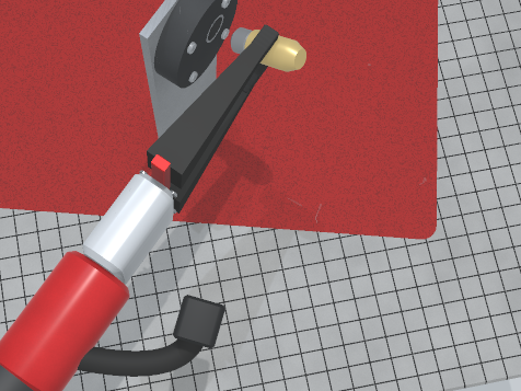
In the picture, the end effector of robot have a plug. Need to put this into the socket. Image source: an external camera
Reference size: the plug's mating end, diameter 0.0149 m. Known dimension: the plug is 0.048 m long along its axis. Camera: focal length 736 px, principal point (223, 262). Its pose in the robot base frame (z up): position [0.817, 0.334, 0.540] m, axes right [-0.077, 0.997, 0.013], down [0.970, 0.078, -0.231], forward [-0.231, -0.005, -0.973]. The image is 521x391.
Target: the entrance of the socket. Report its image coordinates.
(215, 28)

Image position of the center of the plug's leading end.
(236, 39)

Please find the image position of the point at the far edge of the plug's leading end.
(240, 41)

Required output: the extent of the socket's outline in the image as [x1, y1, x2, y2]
[207, 16, 222, 40]

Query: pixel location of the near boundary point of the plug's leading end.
(231, 37)

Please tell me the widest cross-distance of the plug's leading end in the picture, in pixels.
18 px

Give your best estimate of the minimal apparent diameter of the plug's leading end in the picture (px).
10 px

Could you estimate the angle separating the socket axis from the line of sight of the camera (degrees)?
73°

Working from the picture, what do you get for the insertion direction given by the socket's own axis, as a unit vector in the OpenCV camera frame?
[-0.83, -0.54, 0.12]

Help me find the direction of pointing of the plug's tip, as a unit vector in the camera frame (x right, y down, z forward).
[-0.75, -0.40, 0.53]

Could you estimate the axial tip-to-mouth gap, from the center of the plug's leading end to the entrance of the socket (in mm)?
14.2 mm

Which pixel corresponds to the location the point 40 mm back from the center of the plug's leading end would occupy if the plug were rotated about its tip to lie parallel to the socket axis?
(292, 73)

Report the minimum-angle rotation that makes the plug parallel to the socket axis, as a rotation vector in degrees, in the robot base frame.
[-22, 12, 0]

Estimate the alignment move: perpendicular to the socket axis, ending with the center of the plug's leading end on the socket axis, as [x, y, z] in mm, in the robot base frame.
[1.3, -0.7, 0.3]

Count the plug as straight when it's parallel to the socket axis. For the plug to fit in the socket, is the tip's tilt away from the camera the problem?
Yes

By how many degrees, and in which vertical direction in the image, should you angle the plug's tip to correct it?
11° up

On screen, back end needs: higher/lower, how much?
Lower, 11°

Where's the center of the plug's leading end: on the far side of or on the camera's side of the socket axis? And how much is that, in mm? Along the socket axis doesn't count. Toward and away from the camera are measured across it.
Unclear from this view: somewhere between 4.0 mm to the camera's side and 6.0 mm to the far side. A closer look or another angle would help.

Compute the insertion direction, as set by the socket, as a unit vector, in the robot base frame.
[-0.49, -0.87, 0.00]
